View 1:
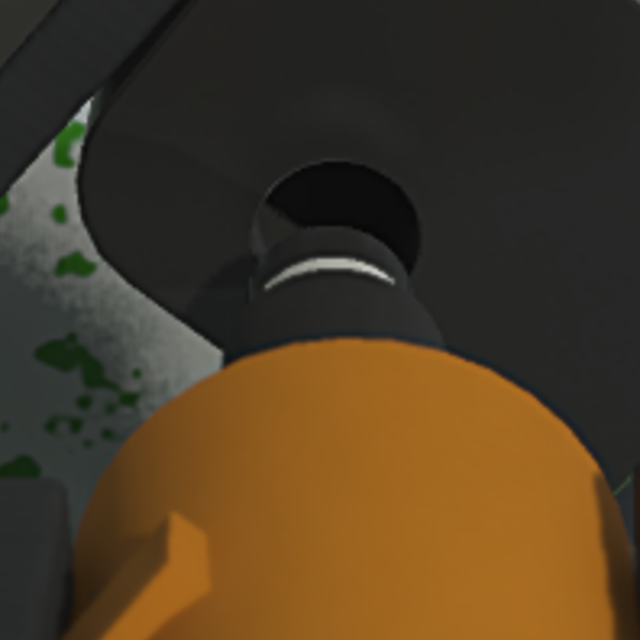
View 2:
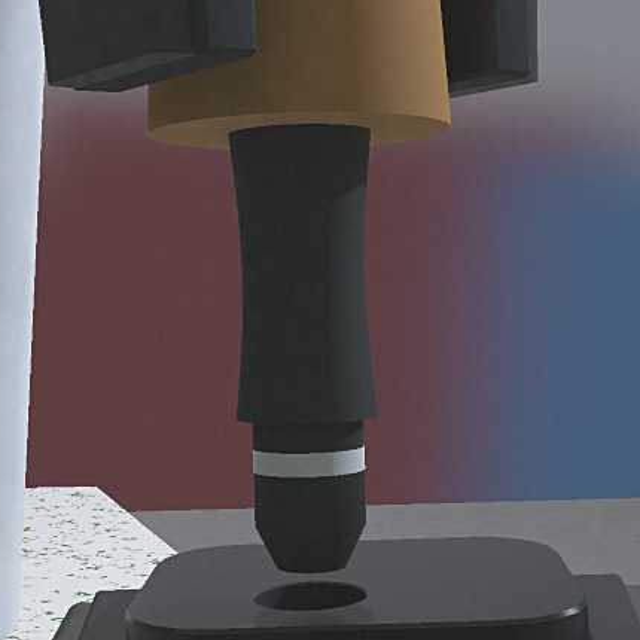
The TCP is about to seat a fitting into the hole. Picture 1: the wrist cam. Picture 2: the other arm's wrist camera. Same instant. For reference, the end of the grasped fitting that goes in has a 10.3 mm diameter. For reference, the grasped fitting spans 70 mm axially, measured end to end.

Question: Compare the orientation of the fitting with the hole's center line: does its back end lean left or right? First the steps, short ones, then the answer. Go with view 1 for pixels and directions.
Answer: Tip at [327, 279]
30 mm back along its center line: [344, 506]
If it were straight, that would be at [327, 515]
The difference has a component of 16.1 px right
At about 19.12 px/mm, that's 16.1 / 19.12 = 0.8 mm
Its back end leans asin(0.8 / 30) = 2° that way, so its tip points left
=> Right
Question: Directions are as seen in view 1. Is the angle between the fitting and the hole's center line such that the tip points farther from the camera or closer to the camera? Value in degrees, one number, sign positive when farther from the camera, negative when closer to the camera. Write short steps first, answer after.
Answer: If it were straight, the fitting would be seen about 24° from end-on
It's seen about 23° from end-on
Its back end leans 24 - 23 = 1° closer to the camera, so its tip points farther from the camera
=> 1
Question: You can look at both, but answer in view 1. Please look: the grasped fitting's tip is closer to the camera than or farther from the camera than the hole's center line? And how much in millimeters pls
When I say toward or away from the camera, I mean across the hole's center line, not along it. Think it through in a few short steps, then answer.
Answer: View 1: tip at [327, 279], hole at [336, 239]
View 2: tip at [311, 566], hole at [310, 595]
Let g be the gap along the axis, d the offset away from view 1's camera, and s the offset to the right in view 1
s ≈ -0.6 mm
In view 1 it looks 2.4 mm out along the axis: 0.4 g + 0.92 d = 2.4
In view 2 it looks 2.6 mm out along the axis: 0.97 g - 0.2 d + 0.14 s = 2.6
Solving: g = 3.0 mm, d = 1.3 mm
=> Farther, 1.3 mm
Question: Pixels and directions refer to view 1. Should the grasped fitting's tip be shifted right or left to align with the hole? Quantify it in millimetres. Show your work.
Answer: Tip at [327, 279], hole at [336, 239]
Gap along the axis ≈ 3.0 mm
Pushed straight in, it lands at [327, 259]
Its miss has a component of 9.9 px left
Scale that way ≈ 15.84 px/mm
Offset = 9.9 / 15.84 = 0.6 mm
=> Right, 0.6 mm
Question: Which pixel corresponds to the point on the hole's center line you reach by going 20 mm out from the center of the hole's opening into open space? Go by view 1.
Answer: [338, 381]
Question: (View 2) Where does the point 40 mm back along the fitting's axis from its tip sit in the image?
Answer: [299, 131]
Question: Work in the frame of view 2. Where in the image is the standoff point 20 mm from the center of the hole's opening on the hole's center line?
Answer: [301, 381]
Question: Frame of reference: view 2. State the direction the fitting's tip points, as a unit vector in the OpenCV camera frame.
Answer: [0.03, 1.00, 0.00]
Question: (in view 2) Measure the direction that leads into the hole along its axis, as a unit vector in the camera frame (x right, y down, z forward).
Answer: [0.04, 1.00, 0.03]
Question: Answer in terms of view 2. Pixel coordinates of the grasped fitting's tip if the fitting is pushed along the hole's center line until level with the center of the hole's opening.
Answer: [313, 599]
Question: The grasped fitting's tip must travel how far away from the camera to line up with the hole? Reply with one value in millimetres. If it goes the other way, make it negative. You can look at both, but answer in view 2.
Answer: 1.4
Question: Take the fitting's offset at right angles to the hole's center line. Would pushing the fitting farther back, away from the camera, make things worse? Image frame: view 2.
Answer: No
